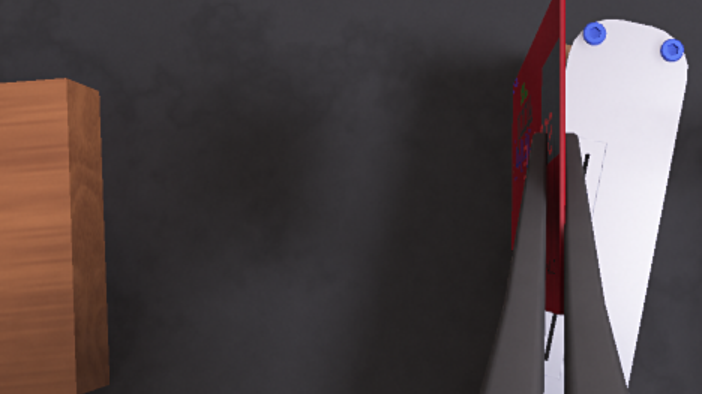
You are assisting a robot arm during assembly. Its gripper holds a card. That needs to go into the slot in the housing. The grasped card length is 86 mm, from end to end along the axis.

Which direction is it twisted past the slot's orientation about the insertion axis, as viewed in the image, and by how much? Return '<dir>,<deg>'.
counterclockwise,11.4

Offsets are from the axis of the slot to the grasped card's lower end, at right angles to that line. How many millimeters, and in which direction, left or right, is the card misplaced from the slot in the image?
14.0 mm, left

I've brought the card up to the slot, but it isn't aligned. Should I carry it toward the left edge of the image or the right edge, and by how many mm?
The right edge, 14.0 mm

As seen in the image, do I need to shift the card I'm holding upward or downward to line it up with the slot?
downward

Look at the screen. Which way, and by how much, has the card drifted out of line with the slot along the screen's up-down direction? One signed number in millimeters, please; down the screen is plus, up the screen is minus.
-15.9 mm

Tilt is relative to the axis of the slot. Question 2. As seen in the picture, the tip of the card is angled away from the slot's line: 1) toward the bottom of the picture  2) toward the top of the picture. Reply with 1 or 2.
1

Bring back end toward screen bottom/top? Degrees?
Toward screen bottom, 1.6°

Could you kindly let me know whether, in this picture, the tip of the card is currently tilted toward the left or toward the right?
The tip is tilted toward the left.

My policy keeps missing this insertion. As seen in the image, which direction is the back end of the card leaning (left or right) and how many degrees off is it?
Right, 4.2 degrees

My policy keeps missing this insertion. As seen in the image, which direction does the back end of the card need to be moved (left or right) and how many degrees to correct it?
Left, 4.2 degrees
